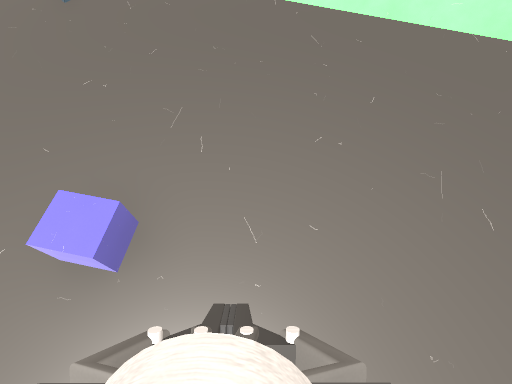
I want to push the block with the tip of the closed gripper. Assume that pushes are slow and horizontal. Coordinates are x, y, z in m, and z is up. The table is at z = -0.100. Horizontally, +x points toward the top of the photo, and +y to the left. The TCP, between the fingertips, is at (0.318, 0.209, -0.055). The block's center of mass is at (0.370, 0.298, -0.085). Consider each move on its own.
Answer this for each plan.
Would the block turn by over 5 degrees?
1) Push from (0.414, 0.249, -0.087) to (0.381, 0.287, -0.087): Yes
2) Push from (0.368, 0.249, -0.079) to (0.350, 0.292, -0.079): Yes
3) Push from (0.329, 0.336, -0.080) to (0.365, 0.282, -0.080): Yes
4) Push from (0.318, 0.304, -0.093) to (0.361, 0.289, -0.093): Yes
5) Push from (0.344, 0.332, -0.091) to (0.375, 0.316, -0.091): Yes
